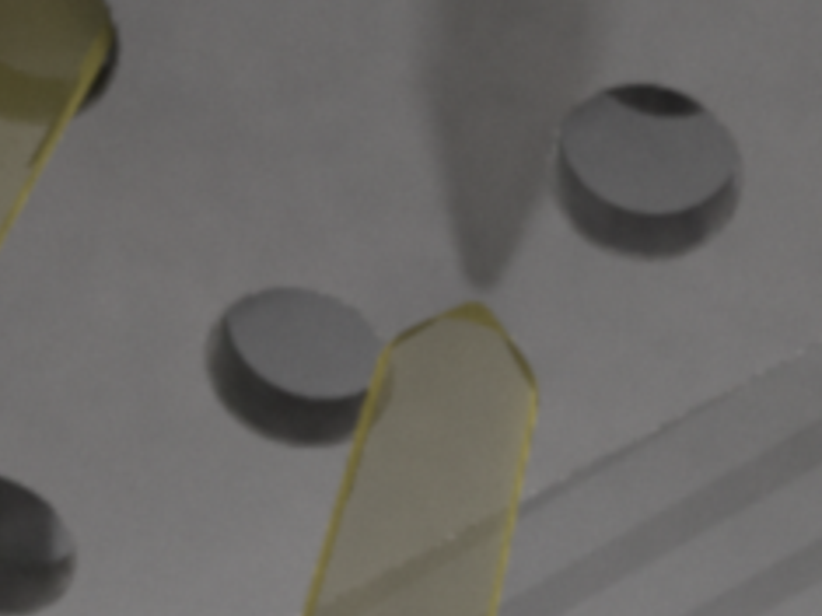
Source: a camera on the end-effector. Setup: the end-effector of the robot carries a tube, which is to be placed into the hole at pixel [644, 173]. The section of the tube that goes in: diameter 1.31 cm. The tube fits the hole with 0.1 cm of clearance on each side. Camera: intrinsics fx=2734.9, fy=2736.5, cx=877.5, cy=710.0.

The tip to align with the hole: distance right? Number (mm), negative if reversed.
11.1

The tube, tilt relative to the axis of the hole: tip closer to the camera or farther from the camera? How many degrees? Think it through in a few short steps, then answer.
Tip at [474, 318]
30 mm back along its center line: [424, 519]
If it were straight, that would be at [424, 519]
The difference has a component of 0.0 px farther from the camera
At about 11.16 px/mm, that's 0.0 / 11.16 = 0.0 mm
Its back end leans asin(0.0 / 30) = 0° that way
Final answer: 0°

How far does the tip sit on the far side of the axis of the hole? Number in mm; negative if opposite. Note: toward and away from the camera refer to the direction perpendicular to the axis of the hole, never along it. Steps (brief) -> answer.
Tip at [474, 318], hole at [644, 173]
Gap along the axis ≈ 2.1 mm
Pushed straight in, it lands at [477, 305]
Its miss has a component of 166.1 px farther from the camera
Scale that way ≈ 10.86 px/mm
Offset = 166.1 / 10.86 = 15.3 mm
Final answer: 15.3

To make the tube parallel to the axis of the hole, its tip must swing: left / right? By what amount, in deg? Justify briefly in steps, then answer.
Tip at [474, 318]
30 mm back along its center line: [424, 519]
If it were straight, that would be at [424, 519]
The difference has a component of 0.0 px left
At about 13.75 px/mm, that's 0.0 / 13.75 = 0.0 mm
Its back end leans asin(0.0 / 30) = 0° that way
Final answer: 0°
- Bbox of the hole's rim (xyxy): [550, 86, 737, 256]
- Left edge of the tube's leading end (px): [454, 313]
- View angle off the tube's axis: 30°
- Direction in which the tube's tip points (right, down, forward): [0.01, -0.61, 0.79]
